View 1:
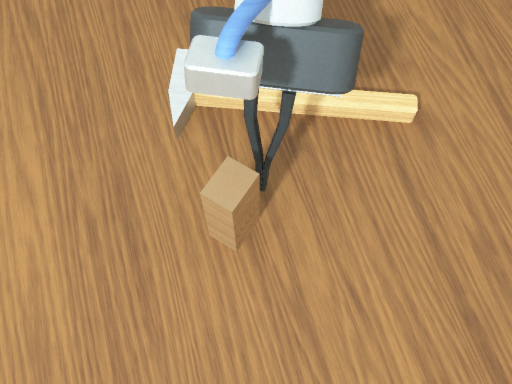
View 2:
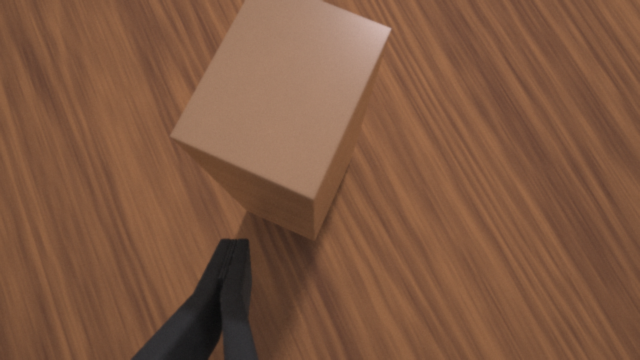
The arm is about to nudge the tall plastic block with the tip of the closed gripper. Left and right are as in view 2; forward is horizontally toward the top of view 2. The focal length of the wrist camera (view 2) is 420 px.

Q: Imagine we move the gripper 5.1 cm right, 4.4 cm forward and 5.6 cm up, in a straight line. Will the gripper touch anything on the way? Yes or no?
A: Yes

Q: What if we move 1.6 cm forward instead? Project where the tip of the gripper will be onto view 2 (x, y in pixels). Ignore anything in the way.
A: (238, 217)
